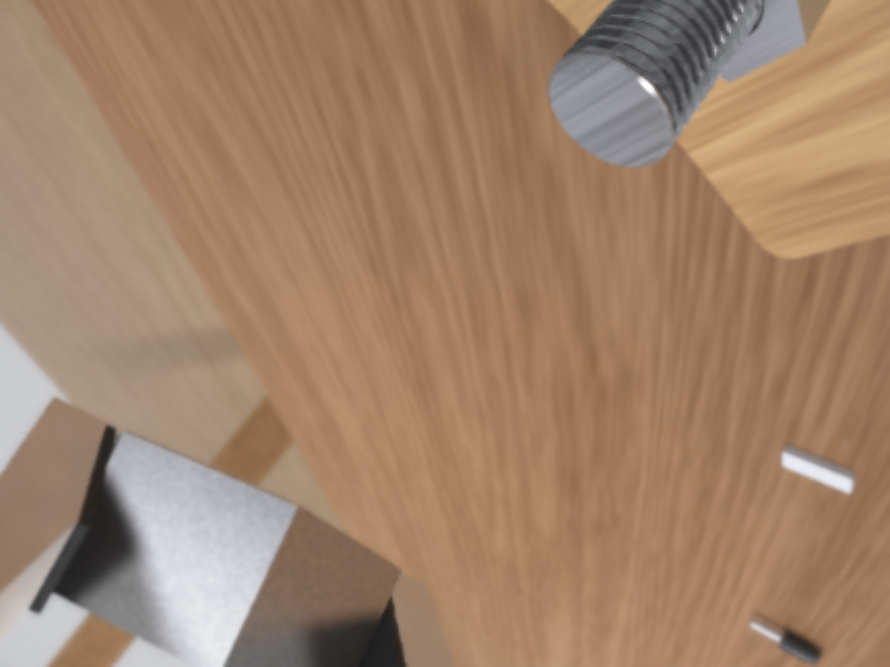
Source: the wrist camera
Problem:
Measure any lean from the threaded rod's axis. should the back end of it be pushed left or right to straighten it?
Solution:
left
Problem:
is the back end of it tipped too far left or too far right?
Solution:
right
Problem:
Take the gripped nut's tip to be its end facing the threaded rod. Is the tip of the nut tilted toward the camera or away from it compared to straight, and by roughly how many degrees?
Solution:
Toward the camera, 5°
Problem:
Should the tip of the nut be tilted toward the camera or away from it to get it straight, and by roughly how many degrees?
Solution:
Away from the camera, 5°
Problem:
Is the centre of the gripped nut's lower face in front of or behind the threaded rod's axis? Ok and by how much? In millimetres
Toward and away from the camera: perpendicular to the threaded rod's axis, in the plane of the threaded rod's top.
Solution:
behind, 3.1 mm
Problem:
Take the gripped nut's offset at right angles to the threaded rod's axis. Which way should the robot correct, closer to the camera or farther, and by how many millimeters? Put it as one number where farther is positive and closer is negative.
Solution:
-3.1 mm
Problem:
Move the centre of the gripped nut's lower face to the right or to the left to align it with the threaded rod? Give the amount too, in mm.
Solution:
right, 5.7 mm
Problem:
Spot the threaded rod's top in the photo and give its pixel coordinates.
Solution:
(607, 114)
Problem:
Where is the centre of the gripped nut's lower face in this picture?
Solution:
(247, 500)
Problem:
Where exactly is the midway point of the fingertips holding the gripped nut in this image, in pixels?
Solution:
(225, 535)
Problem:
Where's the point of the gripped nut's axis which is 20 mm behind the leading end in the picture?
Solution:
(181, 639)
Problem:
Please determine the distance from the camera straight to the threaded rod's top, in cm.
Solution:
15.4 cm
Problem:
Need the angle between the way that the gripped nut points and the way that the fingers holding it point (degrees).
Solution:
57 deg
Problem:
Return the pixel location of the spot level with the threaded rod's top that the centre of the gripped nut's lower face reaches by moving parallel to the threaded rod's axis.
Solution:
(572, 102)
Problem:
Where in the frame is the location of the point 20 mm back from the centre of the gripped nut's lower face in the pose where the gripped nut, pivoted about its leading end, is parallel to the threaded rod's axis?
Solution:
(150, 620)
